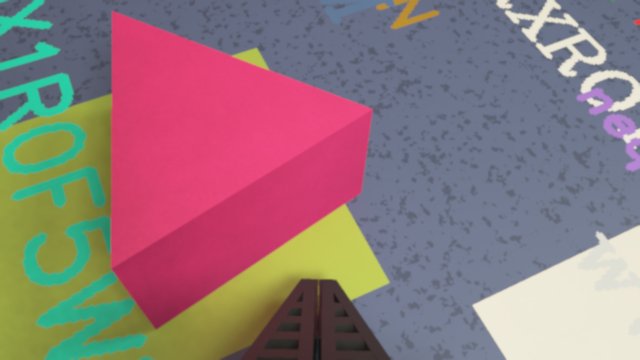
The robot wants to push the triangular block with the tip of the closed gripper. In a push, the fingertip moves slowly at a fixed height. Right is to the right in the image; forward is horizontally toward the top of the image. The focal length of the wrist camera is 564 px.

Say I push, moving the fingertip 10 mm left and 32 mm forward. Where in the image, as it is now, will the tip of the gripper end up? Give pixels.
[285, 199]

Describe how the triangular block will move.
It slides, and turns counterclockwise by about 15° (seen from above).
